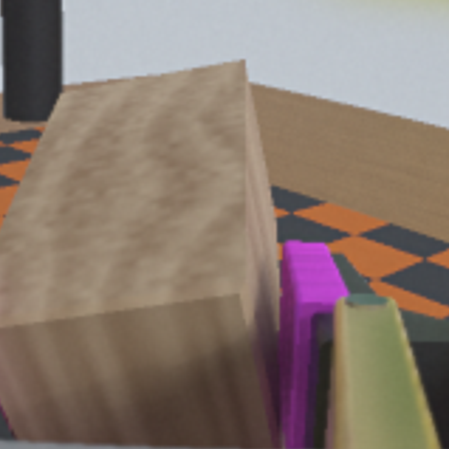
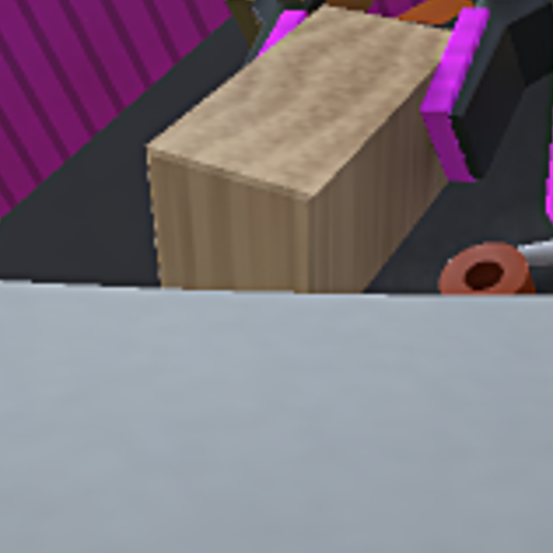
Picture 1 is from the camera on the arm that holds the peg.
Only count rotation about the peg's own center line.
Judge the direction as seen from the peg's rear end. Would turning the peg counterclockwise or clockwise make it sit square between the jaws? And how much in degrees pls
12° clockwise
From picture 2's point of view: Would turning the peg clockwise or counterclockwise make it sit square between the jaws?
Counterclockwise
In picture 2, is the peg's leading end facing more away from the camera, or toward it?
Toward
